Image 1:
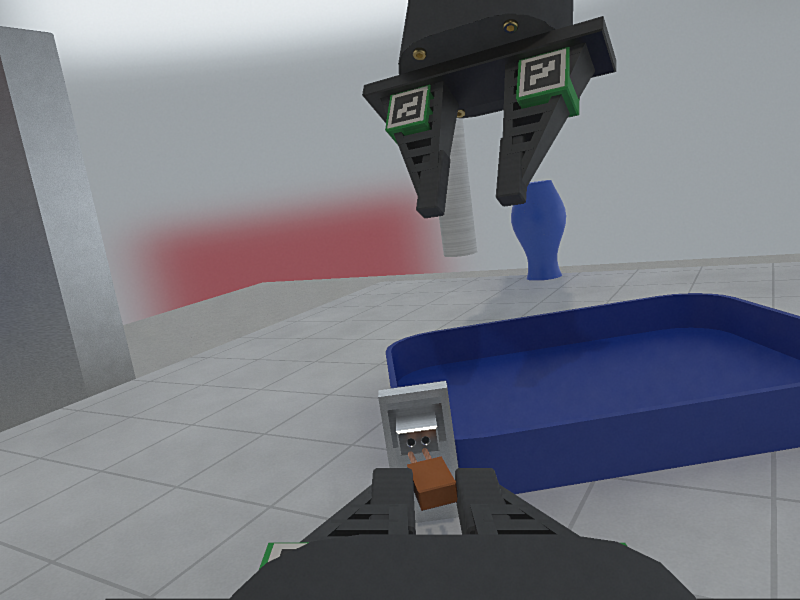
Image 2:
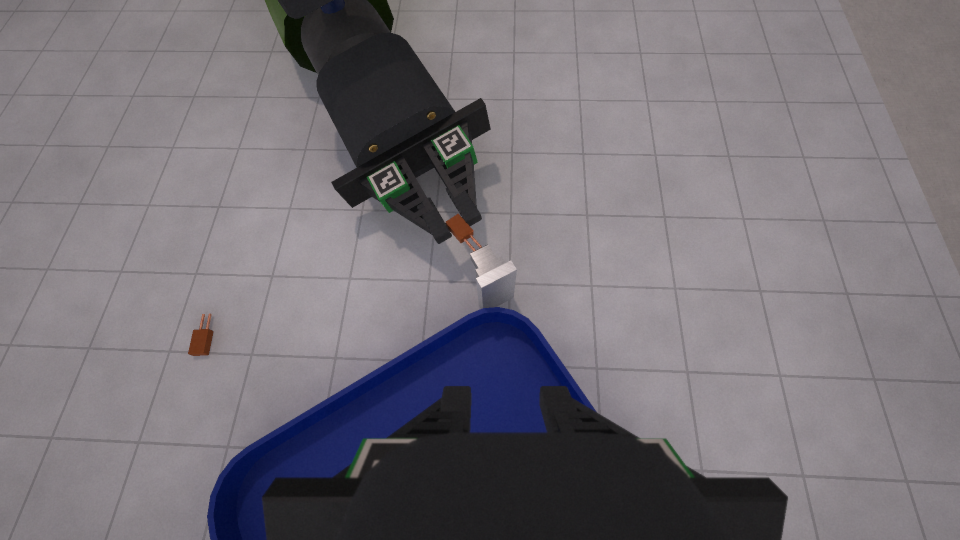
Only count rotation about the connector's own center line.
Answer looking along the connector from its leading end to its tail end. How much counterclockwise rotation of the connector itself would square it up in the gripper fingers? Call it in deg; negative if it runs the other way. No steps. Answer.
10
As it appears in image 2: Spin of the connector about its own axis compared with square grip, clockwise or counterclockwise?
Clockwise
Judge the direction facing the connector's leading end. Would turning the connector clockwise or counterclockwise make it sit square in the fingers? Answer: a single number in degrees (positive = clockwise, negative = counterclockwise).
-10
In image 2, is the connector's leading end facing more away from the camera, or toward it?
Toward
